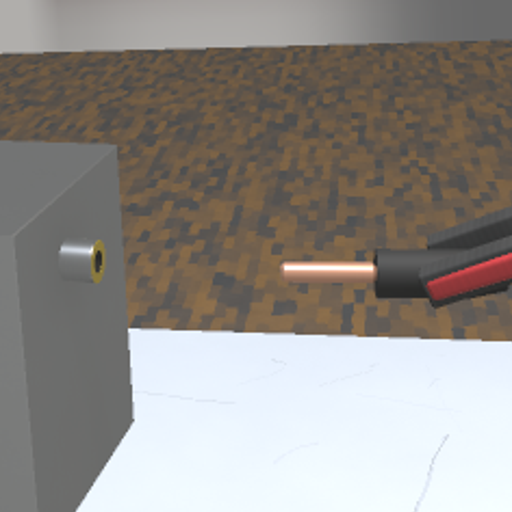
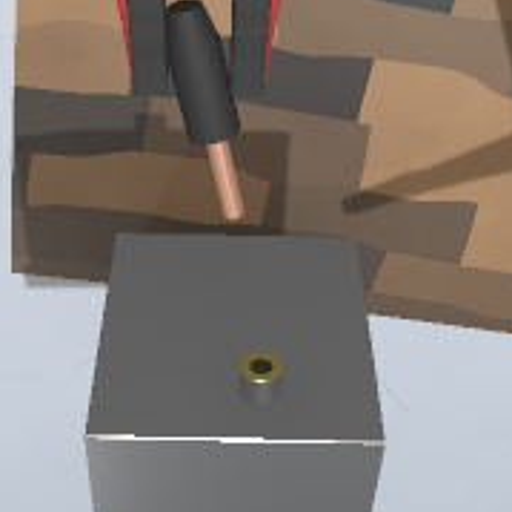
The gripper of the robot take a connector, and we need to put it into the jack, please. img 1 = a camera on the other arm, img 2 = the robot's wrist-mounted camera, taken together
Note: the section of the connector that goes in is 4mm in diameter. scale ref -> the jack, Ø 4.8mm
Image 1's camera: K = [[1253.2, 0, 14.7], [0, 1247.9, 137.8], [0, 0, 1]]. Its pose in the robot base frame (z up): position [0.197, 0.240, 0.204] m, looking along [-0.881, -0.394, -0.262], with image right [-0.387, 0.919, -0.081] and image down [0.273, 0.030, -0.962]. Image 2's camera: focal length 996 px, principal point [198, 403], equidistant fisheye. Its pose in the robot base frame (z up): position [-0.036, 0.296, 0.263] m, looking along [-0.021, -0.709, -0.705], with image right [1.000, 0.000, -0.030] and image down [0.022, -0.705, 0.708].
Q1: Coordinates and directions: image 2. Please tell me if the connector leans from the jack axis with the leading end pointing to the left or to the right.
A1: Right
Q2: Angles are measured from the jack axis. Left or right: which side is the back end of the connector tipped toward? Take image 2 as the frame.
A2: Left
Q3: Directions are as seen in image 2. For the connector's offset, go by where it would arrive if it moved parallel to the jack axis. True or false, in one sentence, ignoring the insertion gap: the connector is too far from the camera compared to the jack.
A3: True, it is too far from the camera.
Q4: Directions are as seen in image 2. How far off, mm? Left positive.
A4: 6.5 mm
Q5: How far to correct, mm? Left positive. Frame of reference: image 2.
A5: -6.5 mm
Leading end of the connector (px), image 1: [281, 272]
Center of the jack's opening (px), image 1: [98, 261]
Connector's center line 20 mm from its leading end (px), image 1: [386, 273]
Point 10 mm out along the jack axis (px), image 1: [145, 265]
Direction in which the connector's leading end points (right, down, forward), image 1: [-0.98, 0.01, 0.19]
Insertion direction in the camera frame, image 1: [-0.92, -0.03, 0.39]
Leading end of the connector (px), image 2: [234, 215]
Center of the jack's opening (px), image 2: [261, 366]
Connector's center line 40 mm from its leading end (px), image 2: [186, 17]
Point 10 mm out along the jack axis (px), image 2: [263, 329]
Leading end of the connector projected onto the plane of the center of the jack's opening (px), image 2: [230, 359]
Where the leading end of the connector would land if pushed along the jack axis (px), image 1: [108, 259]
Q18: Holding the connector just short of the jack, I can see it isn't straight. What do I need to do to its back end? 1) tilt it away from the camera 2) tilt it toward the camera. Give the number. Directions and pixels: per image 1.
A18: 2
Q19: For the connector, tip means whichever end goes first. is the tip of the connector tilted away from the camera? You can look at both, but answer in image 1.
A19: no
